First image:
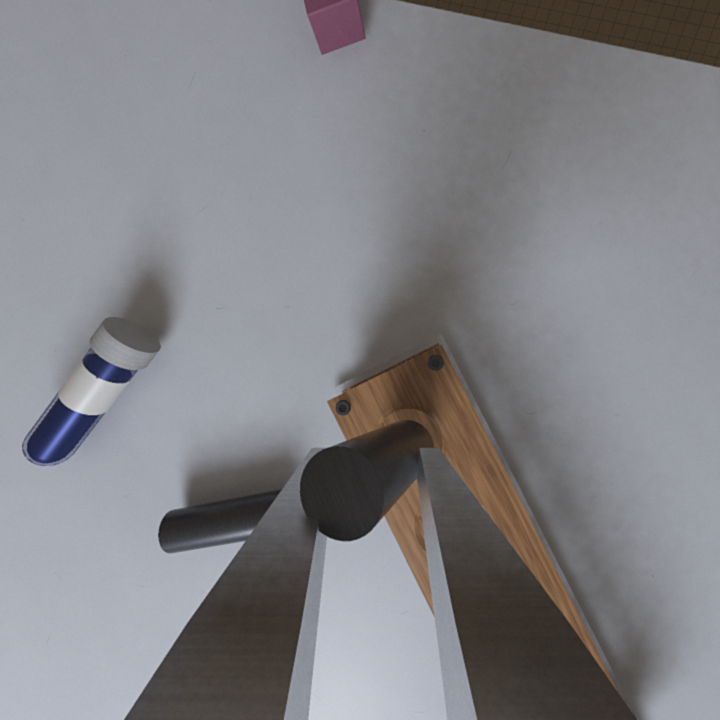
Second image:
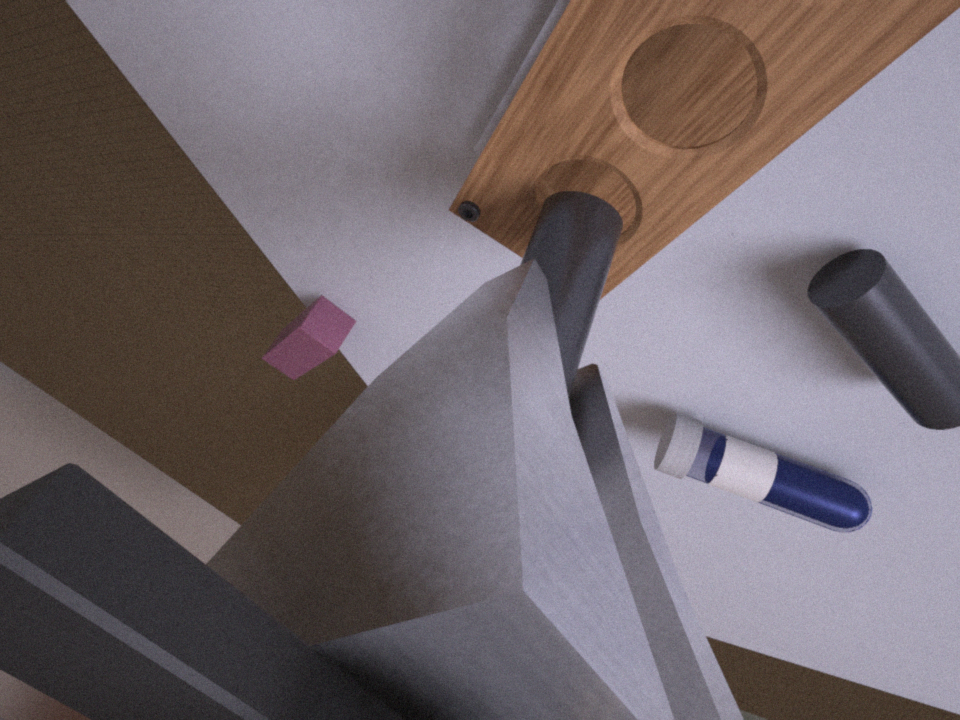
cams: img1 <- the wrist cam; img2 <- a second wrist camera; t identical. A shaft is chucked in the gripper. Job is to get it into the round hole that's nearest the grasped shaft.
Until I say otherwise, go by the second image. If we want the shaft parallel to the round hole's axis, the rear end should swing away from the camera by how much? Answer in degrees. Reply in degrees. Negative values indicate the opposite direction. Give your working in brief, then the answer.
Tip at (581, 218)
20 mm back along its center line: (559, 282)
If it were straight, that would be at (558, 271)
The difference has a component of 12.0 px away from the camera
At about 2.66 px/mm, that's 12.0 / 2.66 = 4.5 mm
Its rear end leans asin(4.5 / 20) = 13° that way, so its tip points towards the camera
Answer: -13
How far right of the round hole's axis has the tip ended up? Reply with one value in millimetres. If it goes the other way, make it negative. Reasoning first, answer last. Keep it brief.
Tip at (581, 218), round hole at (583, 206)
Gap along the axis ≈ 4.5 mm
Pushed straight in, it lands at (586, 207)
Its miss has a component of 3.5 px right
Scale that way ≈ 3.75 px/mm
Offset = 3.5 / 3.75 = 0.9 mm
Answer: 0.9
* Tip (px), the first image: (407, 446)
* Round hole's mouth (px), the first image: (409, 441)
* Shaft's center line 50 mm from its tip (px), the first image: (363, 476)
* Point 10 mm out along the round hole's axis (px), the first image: (408, 449)
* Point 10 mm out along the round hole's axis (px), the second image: (572, 231)
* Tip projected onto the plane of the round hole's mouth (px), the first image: (407, 443)
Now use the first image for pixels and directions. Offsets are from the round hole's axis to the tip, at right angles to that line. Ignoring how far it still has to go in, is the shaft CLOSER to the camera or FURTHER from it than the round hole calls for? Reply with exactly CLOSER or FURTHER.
FURTHER
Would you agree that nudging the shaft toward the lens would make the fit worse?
No
